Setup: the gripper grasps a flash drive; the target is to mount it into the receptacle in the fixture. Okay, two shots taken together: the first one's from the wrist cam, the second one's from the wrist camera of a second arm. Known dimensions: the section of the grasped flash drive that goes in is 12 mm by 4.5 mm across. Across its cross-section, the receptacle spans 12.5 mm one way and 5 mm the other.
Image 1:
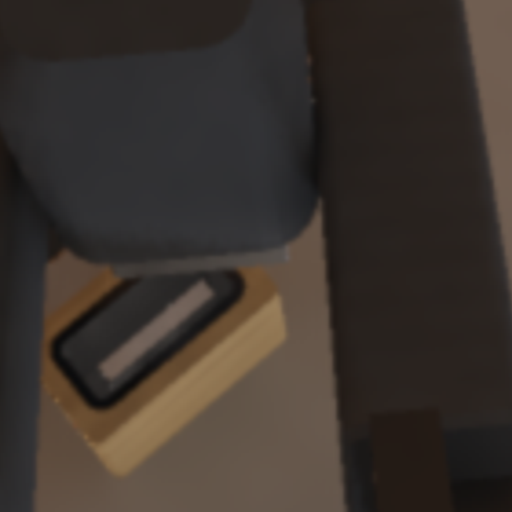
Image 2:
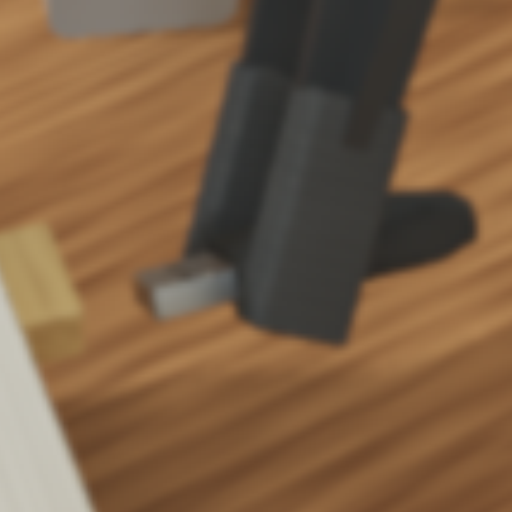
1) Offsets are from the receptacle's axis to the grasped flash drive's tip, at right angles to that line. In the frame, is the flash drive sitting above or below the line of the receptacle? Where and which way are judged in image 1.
Above

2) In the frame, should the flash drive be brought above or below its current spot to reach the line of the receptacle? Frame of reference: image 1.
Below

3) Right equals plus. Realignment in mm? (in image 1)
-4.5 mm

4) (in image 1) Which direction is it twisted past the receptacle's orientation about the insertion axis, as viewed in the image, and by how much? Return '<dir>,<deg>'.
clockwise,36
